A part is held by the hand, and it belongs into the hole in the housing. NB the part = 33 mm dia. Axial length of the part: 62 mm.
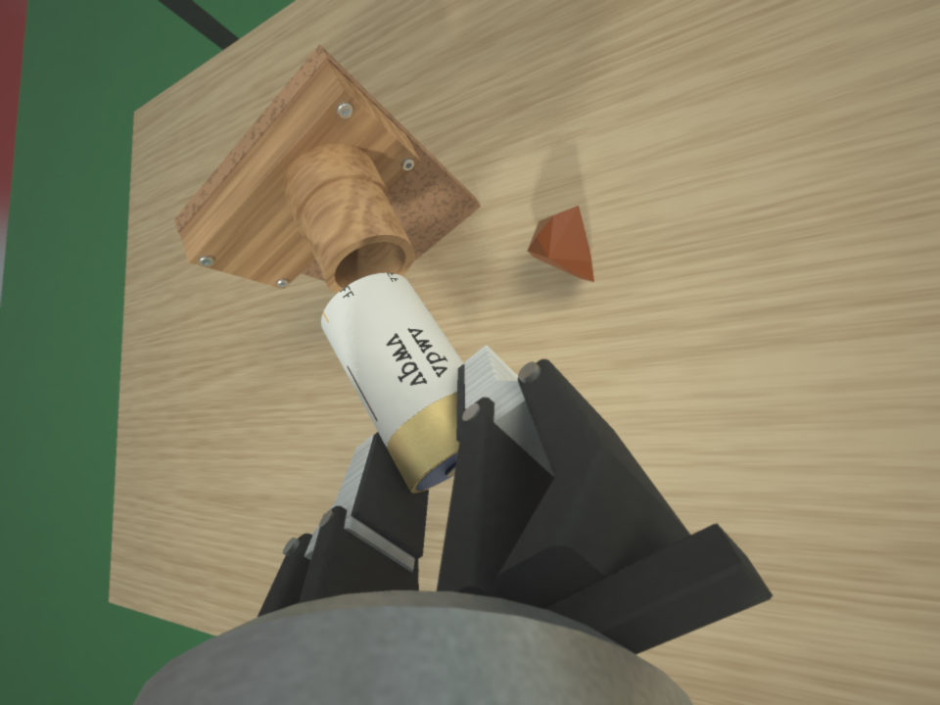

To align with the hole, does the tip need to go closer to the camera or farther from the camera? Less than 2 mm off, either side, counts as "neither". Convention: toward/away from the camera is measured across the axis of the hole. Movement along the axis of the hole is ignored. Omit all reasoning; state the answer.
farther
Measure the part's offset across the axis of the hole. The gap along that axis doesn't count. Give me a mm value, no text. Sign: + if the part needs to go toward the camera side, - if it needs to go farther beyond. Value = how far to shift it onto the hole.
-35
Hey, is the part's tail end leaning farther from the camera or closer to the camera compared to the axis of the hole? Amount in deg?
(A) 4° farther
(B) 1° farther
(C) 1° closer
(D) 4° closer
D
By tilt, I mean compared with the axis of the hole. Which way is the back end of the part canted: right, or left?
It's canted right.
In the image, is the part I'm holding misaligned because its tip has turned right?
No
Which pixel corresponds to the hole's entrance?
[371, 268]
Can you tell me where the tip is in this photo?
[367, 307]
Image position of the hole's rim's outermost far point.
[379, 286]
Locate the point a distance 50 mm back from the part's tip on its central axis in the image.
[442, 430]
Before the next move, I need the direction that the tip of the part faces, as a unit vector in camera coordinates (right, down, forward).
[-0.52, -0.77, 0.36]
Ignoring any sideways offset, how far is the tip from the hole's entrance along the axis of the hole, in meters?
0.038 m
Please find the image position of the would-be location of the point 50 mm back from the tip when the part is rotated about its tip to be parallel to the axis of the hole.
[427, 440]
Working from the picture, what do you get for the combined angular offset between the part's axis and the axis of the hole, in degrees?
7°
